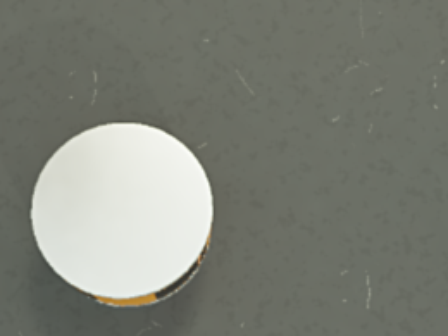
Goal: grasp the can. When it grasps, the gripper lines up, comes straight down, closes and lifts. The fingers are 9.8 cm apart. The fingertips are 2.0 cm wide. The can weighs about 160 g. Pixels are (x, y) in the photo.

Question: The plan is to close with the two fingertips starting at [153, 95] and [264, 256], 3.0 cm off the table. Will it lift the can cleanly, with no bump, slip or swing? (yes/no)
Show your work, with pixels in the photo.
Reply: Way in: clear.
The fingers overlap it by 0.5 cm from their tips.
They meet a corner or a slope.
That's too steep for friction to hold.
Answer: no
